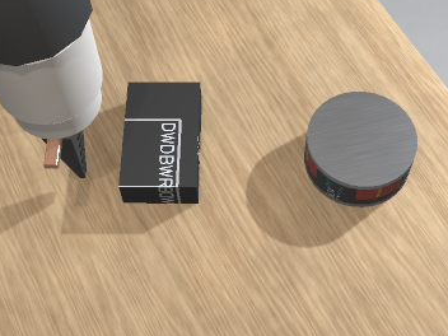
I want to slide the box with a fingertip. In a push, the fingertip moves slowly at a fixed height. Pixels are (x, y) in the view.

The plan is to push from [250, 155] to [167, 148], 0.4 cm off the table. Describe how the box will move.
It slides along with almost no turn.
